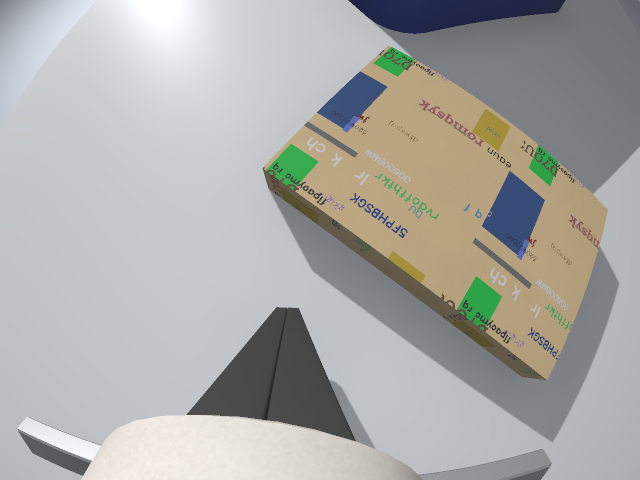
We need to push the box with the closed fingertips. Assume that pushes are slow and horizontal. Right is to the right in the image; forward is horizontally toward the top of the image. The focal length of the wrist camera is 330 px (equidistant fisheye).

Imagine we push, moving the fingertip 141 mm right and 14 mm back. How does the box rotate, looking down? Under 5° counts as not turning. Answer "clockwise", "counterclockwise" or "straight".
counterclockwise
